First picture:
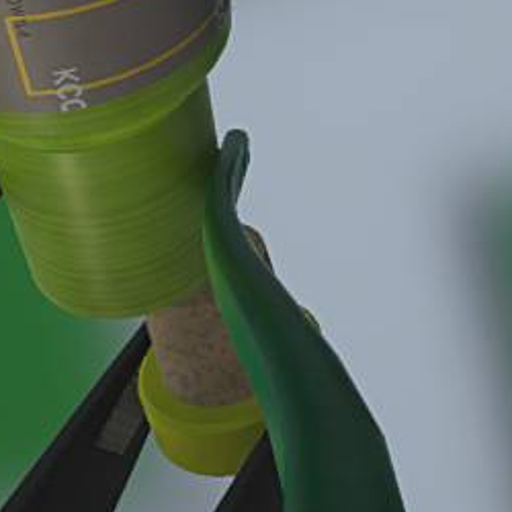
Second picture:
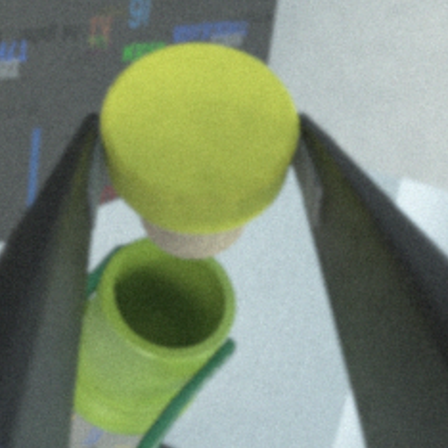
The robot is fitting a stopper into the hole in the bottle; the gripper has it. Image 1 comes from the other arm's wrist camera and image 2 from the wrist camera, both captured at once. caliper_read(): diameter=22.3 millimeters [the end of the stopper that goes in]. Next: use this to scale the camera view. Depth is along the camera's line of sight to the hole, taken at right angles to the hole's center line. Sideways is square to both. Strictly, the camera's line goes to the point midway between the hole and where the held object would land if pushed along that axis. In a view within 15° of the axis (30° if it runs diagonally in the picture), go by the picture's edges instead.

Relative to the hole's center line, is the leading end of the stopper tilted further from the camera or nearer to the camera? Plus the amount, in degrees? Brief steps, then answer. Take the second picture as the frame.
Leading end at (193, 209)
30 mm back along its center line: (200, 118)
If it were straight, that would be at (245, 113)
The difference has a component of 22.8 px nearer to the camera
At about 4.65 px/mm, that's 22.8 / 4.65 = 4.9 mm
Its rear end leans asin(4.9 / 30) = 9° that way, so its leading end points further from the camera
Final answer: Further, 9°

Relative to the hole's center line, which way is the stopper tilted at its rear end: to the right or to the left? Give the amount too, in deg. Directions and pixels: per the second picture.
Left, 11°

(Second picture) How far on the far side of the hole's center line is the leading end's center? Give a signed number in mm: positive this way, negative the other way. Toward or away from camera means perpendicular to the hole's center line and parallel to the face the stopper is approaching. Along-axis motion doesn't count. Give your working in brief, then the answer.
The second picture: leading end at (193, 209), hole at (170, 295)
The first picture: leading end at (200, 262), hole at (131, 238)
Let g be the gap along the axis, d the offset away from the second picture's camera, and s the offset to the right in the second picture
s ≈ -4.5 mm
In the second picture it looks 16.2 mm out along the axis: 0.49 g + 0.87 d + 0.03 s = 16.2
In the first picture it looks 6.5 mm out along the axis: 0.67 g - 0.61 d - 0.41 s = 6.5
Solving: g = 15.9 mm, d = 9.8 mm
Final answer: 9.8

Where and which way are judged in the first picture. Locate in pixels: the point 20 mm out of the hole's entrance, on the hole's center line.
(153, 324)

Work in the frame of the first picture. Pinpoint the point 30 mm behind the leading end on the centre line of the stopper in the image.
(243, 400)

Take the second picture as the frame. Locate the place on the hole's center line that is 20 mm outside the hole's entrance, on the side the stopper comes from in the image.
(199, 248)

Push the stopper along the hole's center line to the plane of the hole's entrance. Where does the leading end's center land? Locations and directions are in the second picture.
(172, 247)

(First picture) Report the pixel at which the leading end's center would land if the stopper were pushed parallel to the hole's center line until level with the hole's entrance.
(186, 193)
